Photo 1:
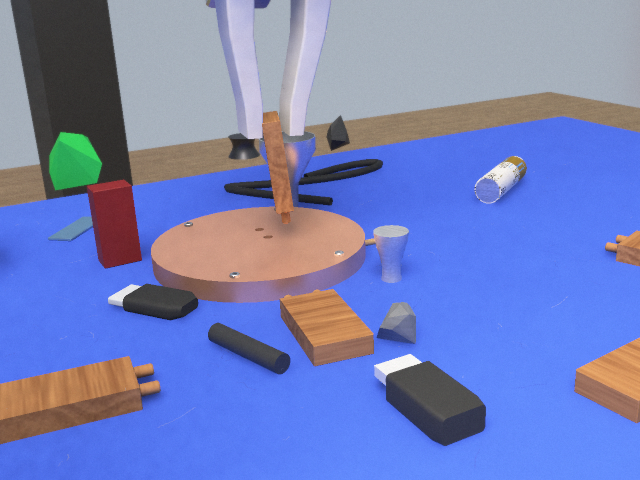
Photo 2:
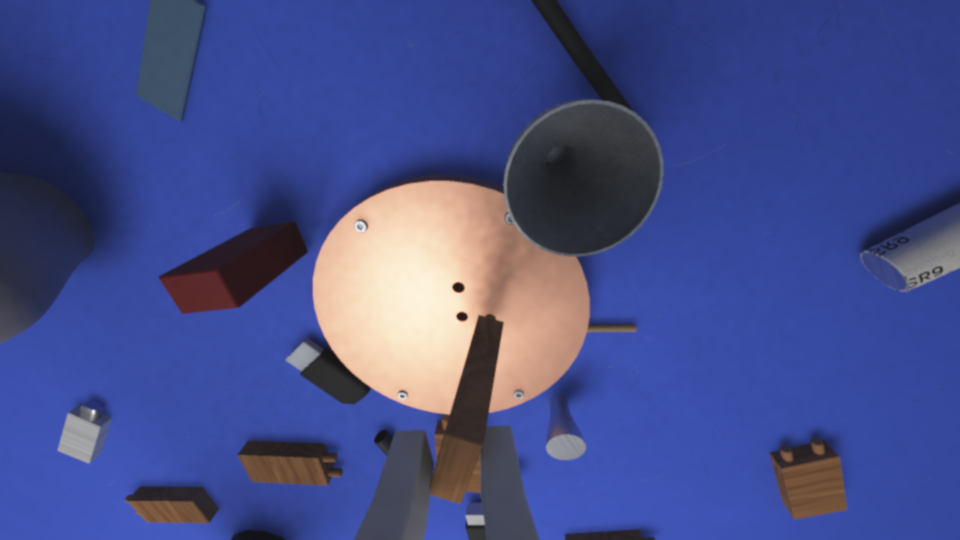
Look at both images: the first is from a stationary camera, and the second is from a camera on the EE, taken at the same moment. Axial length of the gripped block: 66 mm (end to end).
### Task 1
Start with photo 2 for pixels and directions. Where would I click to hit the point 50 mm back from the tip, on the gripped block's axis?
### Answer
(464, 424)
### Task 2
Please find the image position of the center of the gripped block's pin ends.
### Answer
(486, 332)
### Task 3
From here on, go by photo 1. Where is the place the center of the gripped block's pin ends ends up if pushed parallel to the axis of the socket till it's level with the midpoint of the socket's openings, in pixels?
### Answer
(286, 234)
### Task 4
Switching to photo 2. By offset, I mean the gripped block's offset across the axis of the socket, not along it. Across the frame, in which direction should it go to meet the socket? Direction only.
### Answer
left
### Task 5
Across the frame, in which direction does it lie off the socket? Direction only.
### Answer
right
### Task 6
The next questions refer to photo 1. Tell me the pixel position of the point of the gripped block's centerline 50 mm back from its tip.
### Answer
(273, 142)
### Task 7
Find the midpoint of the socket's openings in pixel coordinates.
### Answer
(263, 233)
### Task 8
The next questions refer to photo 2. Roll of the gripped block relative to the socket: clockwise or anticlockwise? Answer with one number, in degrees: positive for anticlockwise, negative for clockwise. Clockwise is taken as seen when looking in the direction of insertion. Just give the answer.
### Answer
-18
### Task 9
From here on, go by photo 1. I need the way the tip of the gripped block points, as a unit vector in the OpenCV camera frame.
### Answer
[0.12, 0.92, 0.38]
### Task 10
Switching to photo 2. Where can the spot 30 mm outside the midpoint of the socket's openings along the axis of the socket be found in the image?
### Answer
(451, 342)
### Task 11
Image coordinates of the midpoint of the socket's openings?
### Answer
(460, 302)
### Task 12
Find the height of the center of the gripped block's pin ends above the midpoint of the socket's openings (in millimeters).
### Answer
11.1 mm
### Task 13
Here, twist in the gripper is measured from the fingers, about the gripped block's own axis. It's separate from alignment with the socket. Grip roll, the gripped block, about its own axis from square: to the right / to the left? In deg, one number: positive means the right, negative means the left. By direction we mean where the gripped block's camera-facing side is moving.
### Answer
18
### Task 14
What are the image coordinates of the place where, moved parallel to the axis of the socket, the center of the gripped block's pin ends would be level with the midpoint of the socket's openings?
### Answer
(487, 318)
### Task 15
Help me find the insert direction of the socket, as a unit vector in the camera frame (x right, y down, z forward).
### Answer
[0.06, -0.45, 0.89]
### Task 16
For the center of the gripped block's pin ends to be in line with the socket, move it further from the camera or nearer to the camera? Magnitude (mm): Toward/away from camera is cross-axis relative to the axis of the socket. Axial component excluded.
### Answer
Nearer, 6.9 mm
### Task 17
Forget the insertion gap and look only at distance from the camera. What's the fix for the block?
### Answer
Move it toward the camera.
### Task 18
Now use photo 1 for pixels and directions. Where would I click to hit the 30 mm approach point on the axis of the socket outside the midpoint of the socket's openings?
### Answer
(260, 189)
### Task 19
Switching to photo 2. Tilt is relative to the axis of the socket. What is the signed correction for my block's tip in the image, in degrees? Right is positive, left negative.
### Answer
-5°
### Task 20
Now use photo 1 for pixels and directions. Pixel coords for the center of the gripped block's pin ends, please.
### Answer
(285, 218)
